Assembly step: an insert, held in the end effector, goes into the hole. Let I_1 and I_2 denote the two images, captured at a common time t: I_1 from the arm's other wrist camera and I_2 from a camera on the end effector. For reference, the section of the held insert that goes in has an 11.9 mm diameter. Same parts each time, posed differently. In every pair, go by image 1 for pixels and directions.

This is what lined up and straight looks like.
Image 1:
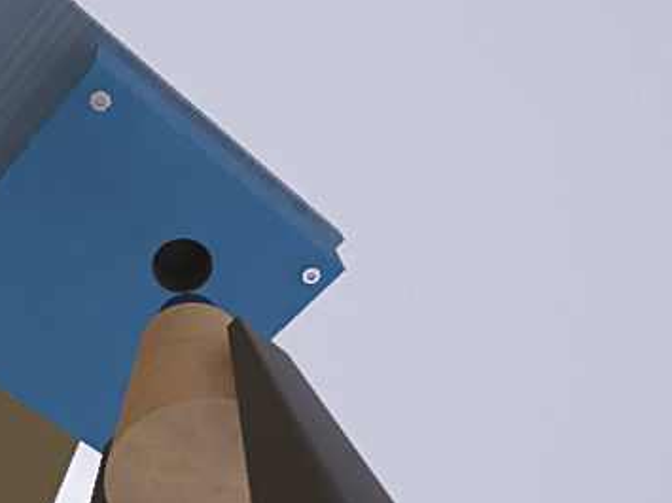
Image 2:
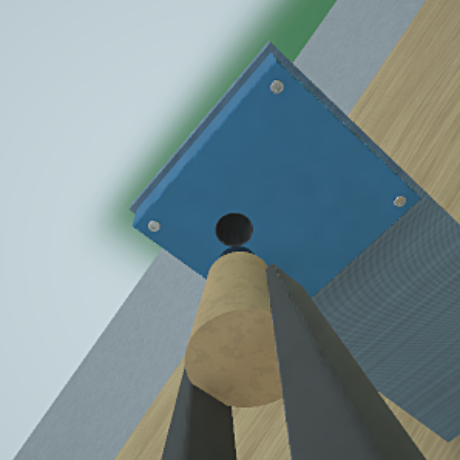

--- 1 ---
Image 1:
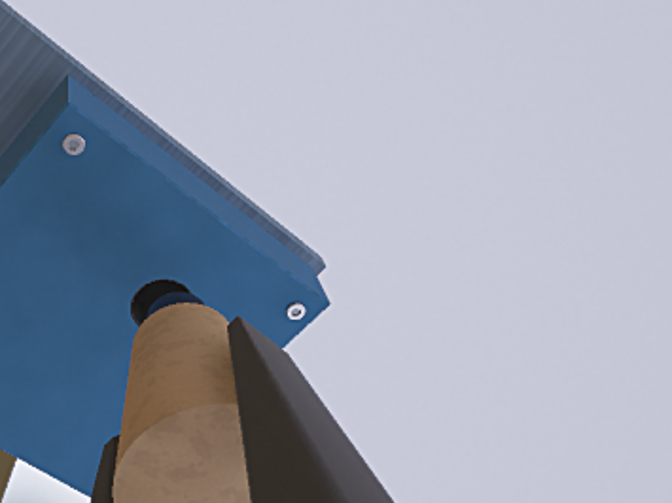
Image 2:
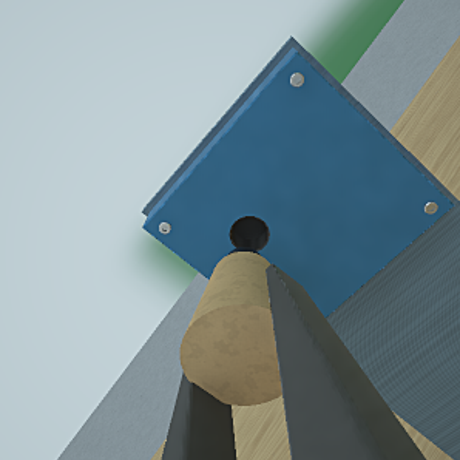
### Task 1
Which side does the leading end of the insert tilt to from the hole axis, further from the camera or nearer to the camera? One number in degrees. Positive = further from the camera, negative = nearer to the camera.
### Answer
2
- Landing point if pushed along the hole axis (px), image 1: [170, 286]

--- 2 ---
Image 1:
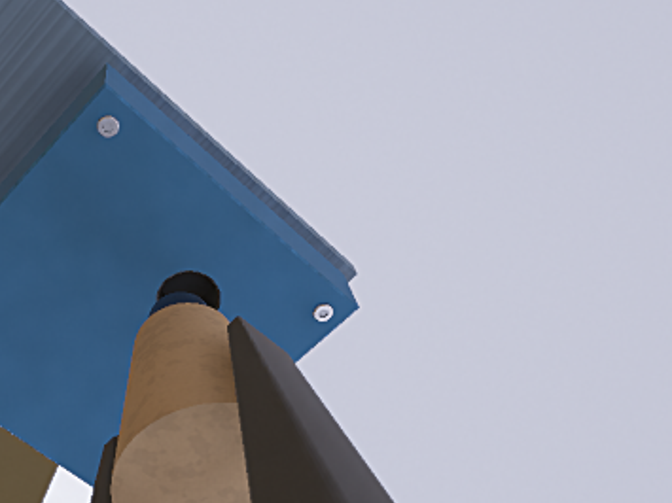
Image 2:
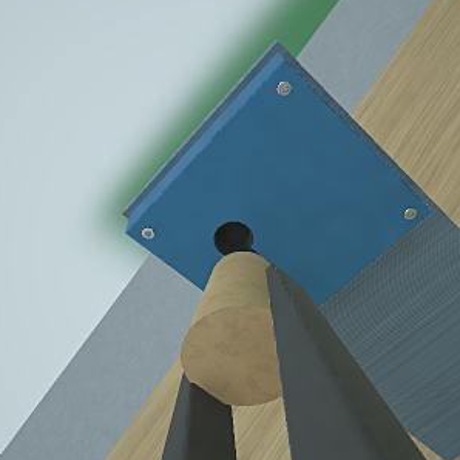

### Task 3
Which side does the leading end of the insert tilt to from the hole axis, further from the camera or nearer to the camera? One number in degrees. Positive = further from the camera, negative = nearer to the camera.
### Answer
-1
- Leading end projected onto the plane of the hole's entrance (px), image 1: [176, 289]

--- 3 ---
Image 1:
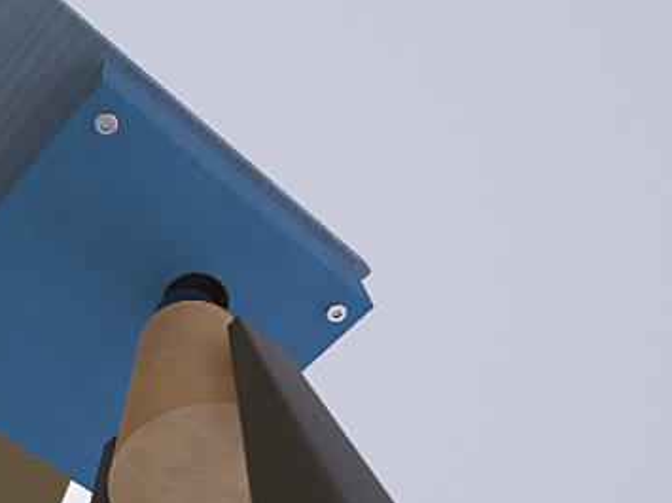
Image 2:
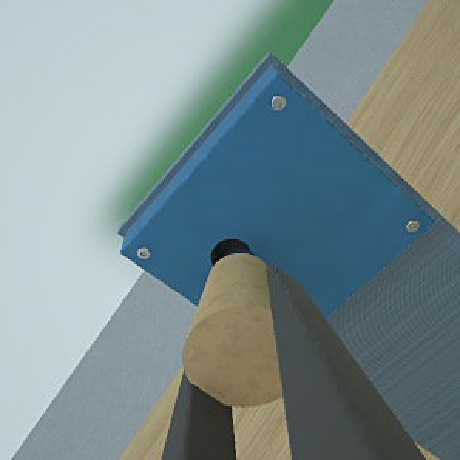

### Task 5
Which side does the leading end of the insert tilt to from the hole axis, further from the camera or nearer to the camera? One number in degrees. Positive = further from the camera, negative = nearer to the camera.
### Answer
-2
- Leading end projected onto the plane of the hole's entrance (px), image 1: [184, 302]

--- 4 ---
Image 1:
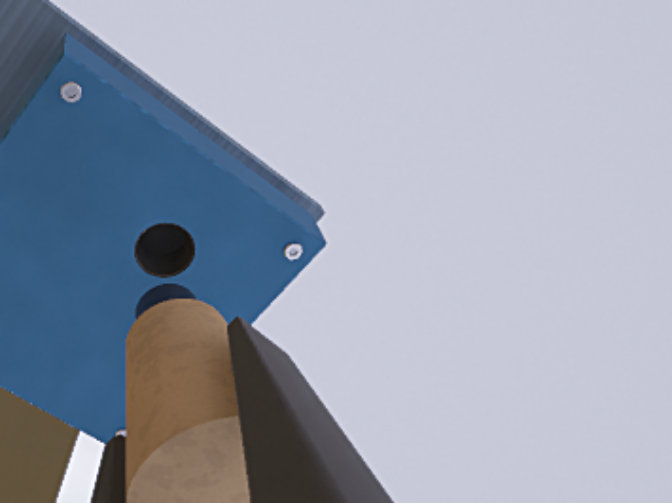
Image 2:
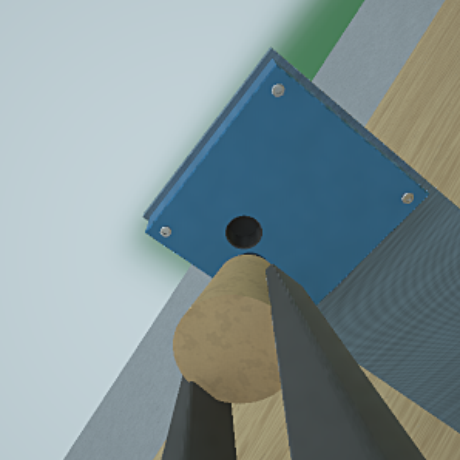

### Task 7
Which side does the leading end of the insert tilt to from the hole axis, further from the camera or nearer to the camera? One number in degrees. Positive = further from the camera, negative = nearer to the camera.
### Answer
-5
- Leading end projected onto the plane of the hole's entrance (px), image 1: [157, 247]

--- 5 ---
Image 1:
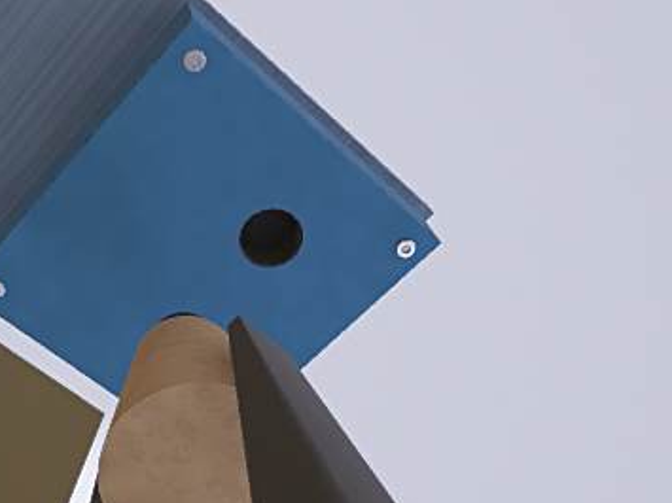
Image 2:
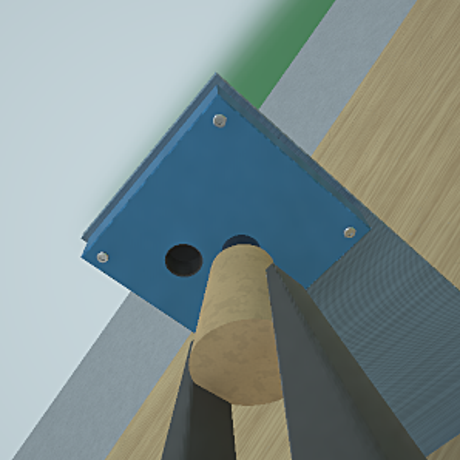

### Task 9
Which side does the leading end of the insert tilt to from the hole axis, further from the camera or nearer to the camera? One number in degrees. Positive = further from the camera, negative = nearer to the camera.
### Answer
7
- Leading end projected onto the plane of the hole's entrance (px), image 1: [178, 296]
